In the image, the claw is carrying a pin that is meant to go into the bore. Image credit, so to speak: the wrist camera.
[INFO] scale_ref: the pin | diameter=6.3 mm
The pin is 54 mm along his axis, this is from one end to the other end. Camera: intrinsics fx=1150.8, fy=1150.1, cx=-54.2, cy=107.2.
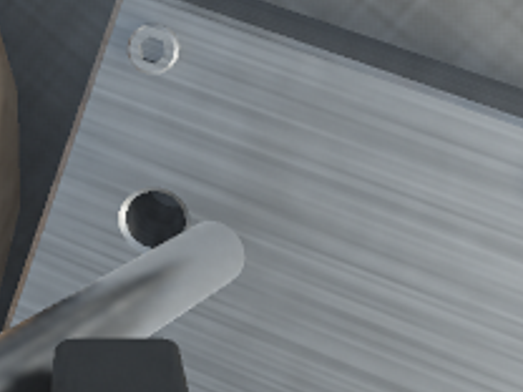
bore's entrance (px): (154, 221)
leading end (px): (214, 252)
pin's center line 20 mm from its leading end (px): (112, 314)
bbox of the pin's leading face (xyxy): [184, 221, 244, 283]
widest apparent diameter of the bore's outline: 61 px
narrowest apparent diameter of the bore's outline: 57 px
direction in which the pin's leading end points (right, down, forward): [0.61, -0.17, 0.77]
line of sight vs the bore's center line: 19°
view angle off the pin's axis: 30°
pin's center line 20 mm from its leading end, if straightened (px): (191, 327)
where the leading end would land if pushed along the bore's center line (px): (223, 222)
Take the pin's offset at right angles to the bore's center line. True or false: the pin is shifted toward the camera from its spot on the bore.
True
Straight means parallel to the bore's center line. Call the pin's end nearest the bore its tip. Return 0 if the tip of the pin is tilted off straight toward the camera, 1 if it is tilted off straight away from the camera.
0
